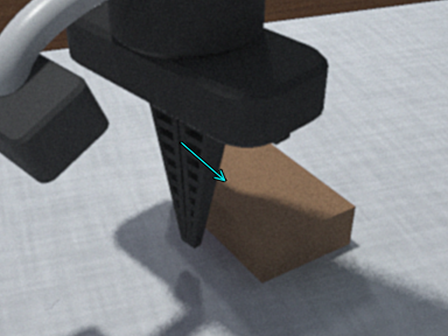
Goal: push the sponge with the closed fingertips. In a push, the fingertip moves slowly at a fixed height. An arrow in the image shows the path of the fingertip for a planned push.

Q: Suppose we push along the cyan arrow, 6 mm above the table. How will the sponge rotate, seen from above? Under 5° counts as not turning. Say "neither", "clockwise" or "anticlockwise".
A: neither
